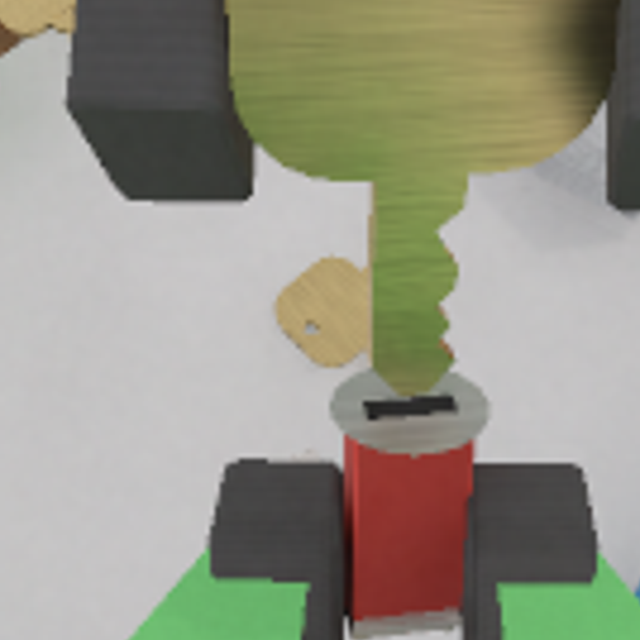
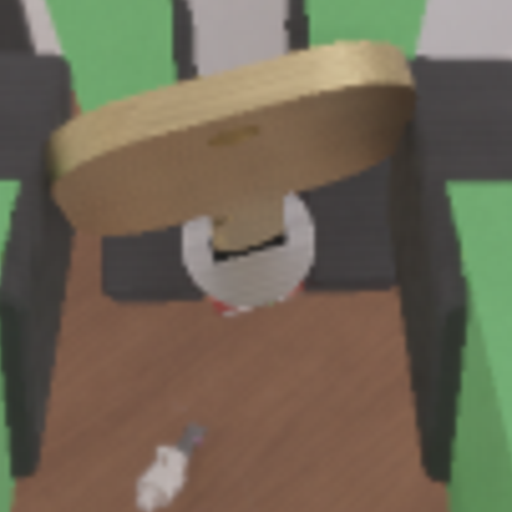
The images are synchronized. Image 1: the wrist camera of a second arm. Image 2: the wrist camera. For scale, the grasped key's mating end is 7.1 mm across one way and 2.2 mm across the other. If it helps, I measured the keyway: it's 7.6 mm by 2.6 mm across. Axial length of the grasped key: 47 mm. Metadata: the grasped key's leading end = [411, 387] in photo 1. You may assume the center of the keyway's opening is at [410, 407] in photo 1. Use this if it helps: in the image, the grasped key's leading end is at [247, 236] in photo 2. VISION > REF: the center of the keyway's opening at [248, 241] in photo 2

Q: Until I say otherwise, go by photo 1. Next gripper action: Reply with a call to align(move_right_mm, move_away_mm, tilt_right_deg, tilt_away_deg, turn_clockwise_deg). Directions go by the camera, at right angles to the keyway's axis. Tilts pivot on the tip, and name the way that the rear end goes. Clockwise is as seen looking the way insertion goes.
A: align(0.0, 0.0, 0, 0, 0)

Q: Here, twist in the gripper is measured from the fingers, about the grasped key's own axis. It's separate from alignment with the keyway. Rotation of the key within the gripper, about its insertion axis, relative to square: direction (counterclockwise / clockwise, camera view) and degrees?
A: counterclockwise, 15.6°

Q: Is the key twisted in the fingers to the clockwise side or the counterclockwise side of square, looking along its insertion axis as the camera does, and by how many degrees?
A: the counterclockwise side, 15.6 degrees
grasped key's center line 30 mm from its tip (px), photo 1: [425, 29]
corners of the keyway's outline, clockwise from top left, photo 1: [361, 402], [451, 394], [458, 412], [367, 420]
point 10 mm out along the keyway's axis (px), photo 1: [414, 302]
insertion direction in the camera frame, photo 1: [-0.04, 0.82, 0.57]
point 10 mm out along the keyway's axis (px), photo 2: [244, 218]
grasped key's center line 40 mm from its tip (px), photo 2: [230, 122]
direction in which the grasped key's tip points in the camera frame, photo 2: [0.04, 0.31, 0.95]
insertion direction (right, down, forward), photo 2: [0.05, 0.31, 0.95]
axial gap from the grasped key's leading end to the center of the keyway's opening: 2 mm
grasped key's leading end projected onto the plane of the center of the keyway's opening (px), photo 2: [247, 240]
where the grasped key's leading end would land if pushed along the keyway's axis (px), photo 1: [410, 407]
